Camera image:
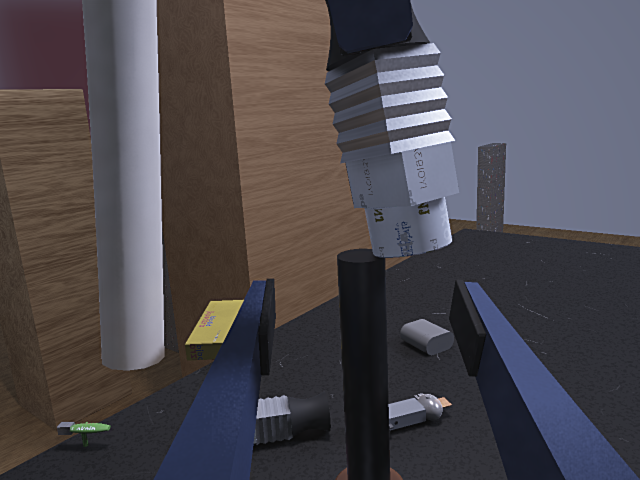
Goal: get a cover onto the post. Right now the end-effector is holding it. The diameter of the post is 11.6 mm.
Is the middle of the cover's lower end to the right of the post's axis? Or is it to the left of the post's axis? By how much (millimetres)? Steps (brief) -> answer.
Leading end at (412, 247), post at (360, 255)
Gap along the axis ≈ 1.8 mm
Pushed straight on, it lands at (412, 254)
Its miss has a component of 51.3 px to the right
Scale that way ≈ 4.25 px/mm
Offset = 51.3 / 4.25 = 12.1 mm
Answer: 12.1 mm right
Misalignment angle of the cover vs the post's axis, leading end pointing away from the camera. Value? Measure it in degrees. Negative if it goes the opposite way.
-5
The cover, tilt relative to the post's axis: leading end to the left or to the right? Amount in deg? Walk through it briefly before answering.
Leading end at (412, 247)
30 mm back along its center line: (389, 119)
If it were straight, that would be at (410, 116)
The difference has a component of 21.6 px to the left
At about 4.54 px/mm, that's 21.6 / 4.54 = 4.8 mm
Its tail end leans asin(4.8 / 30) = 9° that way, so its leading end points to the right
Answer: 9° right
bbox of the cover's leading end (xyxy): [373, 238, 451, 258]
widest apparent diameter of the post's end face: 48 px
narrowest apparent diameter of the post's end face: 14 px
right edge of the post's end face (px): (385, 254)
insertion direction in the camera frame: [0.05, 0.97, 0.25]
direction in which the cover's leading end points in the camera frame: [0.20, 0.97, 0.15]
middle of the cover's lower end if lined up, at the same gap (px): (360, 248)
